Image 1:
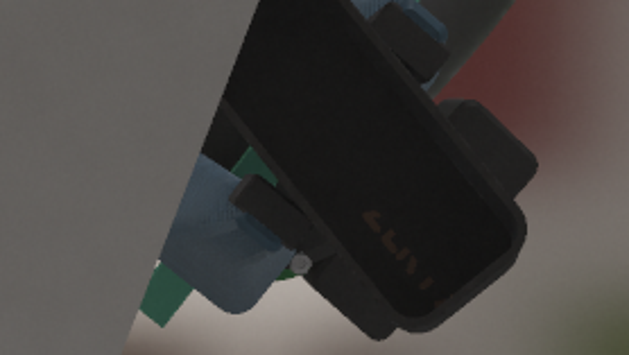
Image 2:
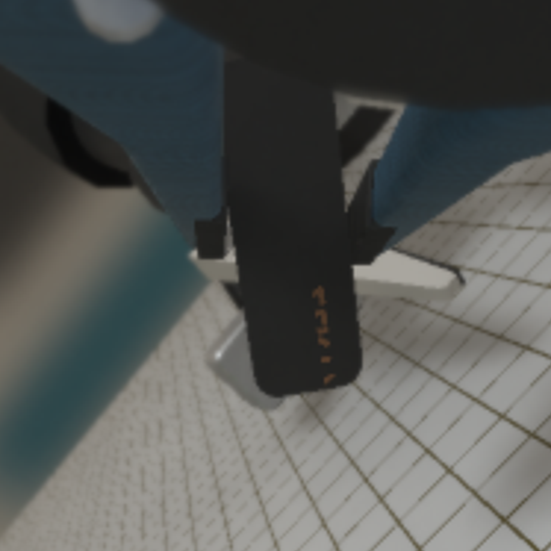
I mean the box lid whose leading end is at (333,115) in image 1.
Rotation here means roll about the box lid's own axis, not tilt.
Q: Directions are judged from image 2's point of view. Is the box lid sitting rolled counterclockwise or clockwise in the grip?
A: Counterclockwise
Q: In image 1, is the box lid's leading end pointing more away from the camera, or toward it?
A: Toward
